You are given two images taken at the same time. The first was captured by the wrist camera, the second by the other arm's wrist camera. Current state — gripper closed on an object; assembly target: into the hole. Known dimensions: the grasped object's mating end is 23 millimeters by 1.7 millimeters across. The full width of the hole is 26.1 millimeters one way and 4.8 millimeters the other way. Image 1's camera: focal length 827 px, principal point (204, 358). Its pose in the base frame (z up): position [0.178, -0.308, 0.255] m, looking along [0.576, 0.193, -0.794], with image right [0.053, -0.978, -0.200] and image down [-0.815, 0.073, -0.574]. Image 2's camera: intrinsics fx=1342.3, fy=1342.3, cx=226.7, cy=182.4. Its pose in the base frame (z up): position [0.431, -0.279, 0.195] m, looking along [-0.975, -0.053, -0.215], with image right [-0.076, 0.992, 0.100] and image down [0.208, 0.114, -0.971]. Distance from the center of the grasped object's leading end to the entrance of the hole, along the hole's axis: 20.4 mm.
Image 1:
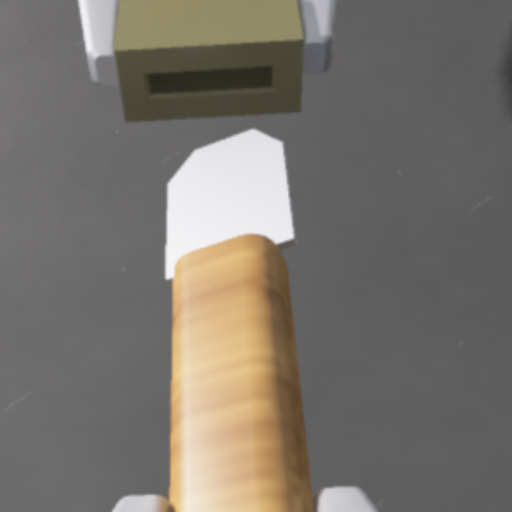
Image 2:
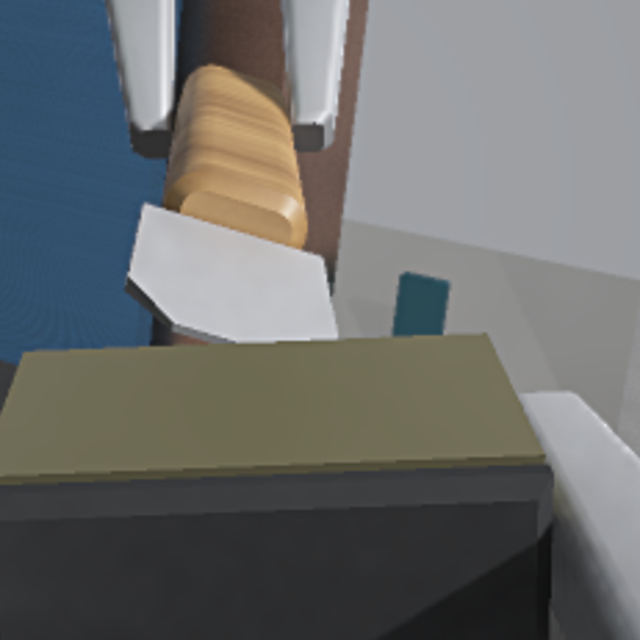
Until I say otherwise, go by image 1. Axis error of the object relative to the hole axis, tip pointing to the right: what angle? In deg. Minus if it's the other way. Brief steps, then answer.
Tip at (224, 141)
50 mm back along its center line: (233, 335)
If it were straight, that would be at (233, 335)
The difference has a component of 0.0 px to the right
At about 6.45 px/mm, that's 0.0 / 6.45 = 0.0 mm
Its back end leans asin(0.0 / 50) = 0° that way
Final answer: 0
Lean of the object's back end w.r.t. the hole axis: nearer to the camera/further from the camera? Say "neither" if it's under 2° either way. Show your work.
Tip at (224, 141)
50 mm back along its center line: (233, 335)
If it were straight, that would be at (233, 335)
The difference has a component of 0.0 px nearer to the camera
At about 4.25 px/mm, that's 0.0 / 4.25 = 0.0 mm
Its back end leans asin(0.0 / 50) = 0° that way
Final answer: neither
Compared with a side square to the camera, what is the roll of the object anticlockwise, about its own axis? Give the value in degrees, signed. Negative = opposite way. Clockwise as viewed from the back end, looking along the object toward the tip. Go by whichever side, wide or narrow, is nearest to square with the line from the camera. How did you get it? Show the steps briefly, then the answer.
Across its tip, its midline runs from (195, 152) to (254, 130)
Square to the camera, that would run from (193, 143) to (256, 139)
So it's rolled about 20° anticlockwise
Final answer: 20
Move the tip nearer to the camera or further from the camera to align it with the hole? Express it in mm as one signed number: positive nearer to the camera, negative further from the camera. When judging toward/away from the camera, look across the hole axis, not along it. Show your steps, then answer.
Image 1: tip at (224, 141), hole at (210, 82)
Image 2: tip at (231, 344), hole at (258, 435)
Let g be the gap along the axis, d the offset away from image 1's camera, and s the offset to the right in image 1
s ≈ 2.3 mm
In image 1 it looks 10.9 mm out along the axis: 0.53 g + 0.85 d - 0.01 s = 10.9
In image 2 it looks 8.9 mm out along the axis: 0.45 g - 0.89 d - 0.01 s = 8.9
Solving: g = 20.3 mm, d = 0.2 mm
Final answer: 0.2
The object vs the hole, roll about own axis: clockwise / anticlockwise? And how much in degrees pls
20° anticlockwise
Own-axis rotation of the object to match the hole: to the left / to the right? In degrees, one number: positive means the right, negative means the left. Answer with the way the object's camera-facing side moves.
20
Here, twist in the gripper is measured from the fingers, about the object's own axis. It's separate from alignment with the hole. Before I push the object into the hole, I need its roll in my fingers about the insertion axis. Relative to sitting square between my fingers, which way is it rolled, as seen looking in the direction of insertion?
Counterclockwise
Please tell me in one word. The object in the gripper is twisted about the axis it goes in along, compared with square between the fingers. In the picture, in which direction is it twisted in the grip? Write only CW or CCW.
CCW
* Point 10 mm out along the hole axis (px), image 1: (211, 110)
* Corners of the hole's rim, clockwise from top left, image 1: (147, 76), (273, 68), (273, 89), (150, 96)
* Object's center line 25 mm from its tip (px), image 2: (231, 260)
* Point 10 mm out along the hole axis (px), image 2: (256, 385)
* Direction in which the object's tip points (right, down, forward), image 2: [0.00, 0.28, -0.96]
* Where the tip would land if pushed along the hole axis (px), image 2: (231, 439)
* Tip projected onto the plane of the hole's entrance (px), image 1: (221, 83)
